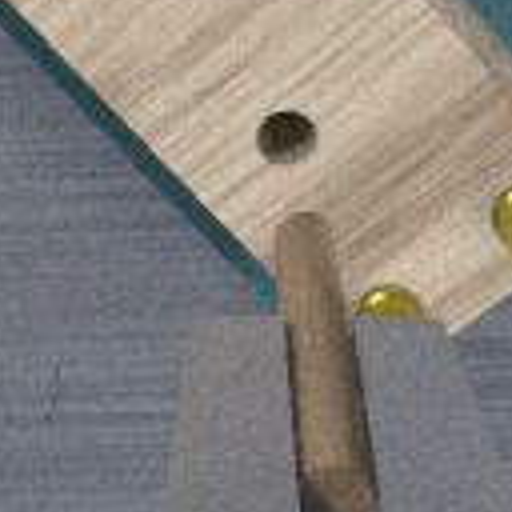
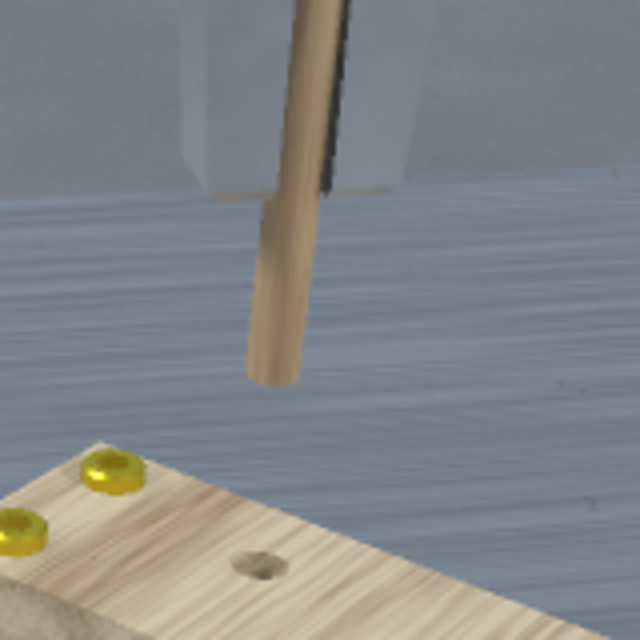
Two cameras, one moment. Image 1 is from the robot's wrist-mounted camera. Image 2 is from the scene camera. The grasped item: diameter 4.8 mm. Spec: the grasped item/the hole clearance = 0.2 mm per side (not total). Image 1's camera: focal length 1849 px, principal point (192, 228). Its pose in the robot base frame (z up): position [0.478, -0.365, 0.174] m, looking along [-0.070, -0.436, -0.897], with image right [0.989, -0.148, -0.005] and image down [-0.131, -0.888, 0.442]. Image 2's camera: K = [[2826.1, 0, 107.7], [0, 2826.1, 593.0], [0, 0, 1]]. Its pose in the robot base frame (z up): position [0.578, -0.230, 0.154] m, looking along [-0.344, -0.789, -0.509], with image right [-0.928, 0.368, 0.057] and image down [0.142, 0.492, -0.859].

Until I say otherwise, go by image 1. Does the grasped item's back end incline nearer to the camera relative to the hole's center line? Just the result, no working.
Yes
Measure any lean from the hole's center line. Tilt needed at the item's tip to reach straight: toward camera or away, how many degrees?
Toward, 1.7°
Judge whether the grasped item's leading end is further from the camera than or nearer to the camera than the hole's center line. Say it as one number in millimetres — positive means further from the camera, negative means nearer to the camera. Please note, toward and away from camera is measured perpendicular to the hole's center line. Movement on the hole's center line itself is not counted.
0.2
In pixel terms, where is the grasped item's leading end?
(303, 239)
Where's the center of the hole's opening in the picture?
(286, 139)
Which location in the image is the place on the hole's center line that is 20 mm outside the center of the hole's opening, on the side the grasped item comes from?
(296, 242)
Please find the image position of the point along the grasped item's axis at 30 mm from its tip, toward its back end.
(326, 439)
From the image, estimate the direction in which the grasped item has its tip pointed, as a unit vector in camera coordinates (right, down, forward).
[0.01, -0.41, 0.91]
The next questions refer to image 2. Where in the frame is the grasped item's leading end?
(272, 373)
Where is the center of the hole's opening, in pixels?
(260, 563)
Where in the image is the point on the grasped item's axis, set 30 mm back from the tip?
(308, 50)
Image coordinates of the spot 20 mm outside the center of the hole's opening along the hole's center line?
(279, 366)
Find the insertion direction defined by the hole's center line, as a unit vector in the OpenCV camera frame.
[-0.06, 0.86, 0.51]
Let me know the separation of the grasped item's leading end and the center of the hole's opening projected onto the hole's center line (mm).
19.3 mm
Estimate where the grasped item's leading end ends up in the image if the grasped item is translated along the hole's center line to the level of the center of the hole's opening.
(253, 563)
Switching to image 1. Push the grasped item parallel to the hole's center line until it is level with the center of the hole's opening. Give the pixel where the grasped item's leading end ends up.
(292, 140)
